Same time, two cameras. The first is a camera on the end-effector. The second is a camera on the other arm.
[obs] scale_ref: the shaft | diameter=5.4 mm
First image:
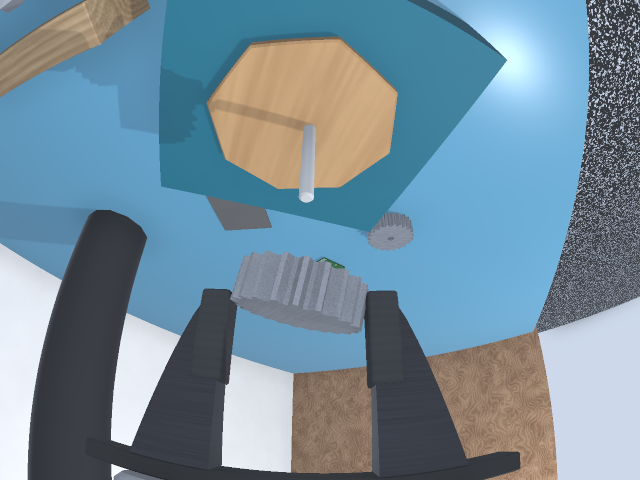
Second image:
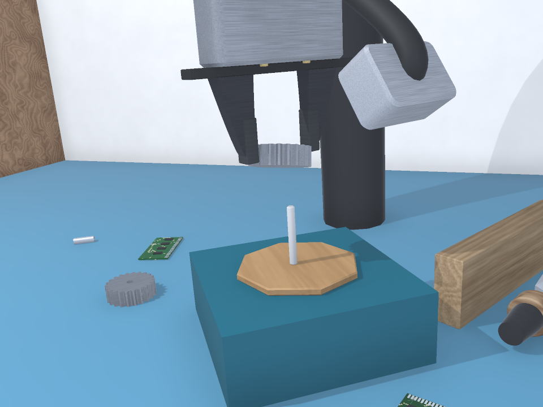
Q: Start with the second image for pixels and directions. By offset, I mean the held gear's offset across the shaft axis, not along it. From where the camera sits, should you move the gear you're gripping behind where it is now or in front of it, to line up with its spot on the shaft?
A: In front
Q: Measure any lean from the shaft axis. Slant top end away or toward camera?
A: toward
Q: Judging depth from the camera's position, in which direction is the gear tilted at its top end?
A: Away from the camera's position
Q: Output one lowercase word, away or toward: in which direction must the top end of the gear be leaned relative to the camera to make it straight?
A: toward
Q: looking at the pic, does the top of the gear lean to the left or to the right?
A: right
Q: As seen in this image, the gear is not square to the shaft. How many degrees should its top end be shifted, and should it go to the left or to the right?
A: 4 degrees, to the left
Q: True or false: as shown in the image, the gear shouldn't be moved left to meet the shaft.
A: True
